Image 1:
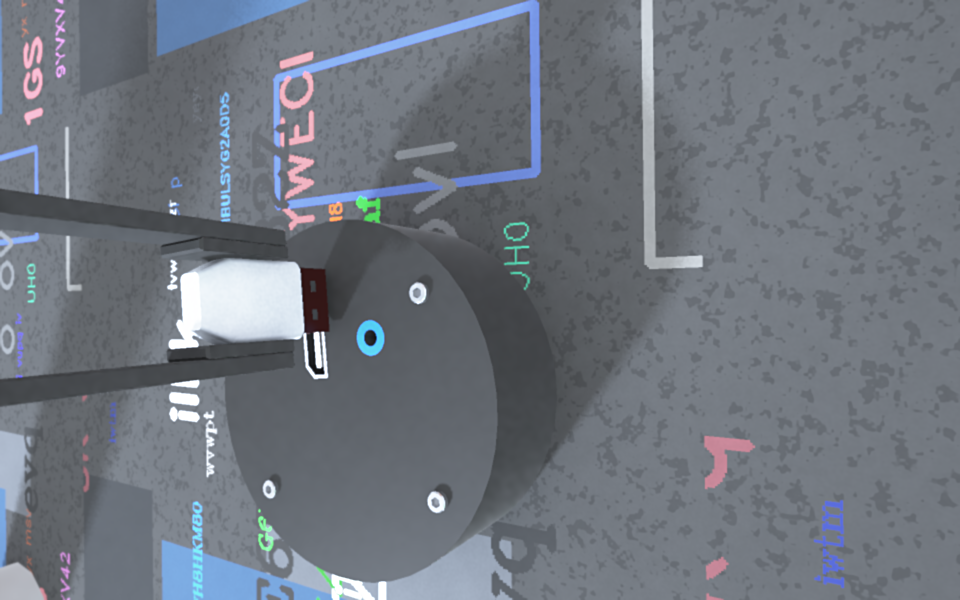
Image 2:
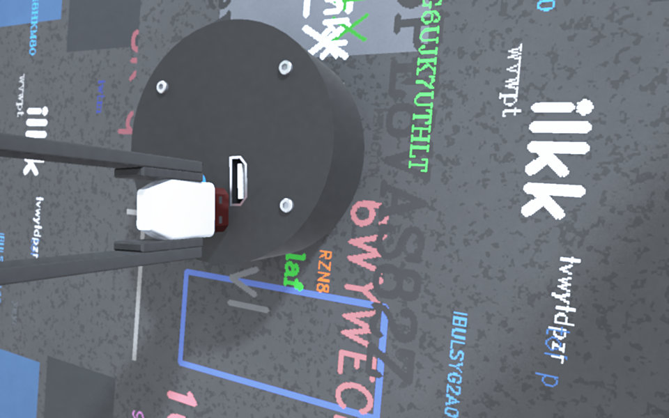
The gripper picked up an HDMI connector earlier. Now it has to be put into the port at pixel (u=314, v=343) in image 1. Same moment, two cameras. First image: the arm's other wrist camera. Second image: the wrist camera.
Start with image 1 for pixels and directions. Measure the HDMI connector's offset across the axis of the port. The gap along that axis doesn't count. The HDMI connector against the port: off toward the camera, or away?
toward the camera

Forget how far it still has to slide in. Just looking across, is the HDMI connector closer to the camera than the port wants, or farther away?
closer

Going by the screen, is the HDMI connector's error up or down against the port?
The error is up on the screen.

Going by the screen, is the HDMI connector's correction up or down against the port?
The correction is down on the screen.
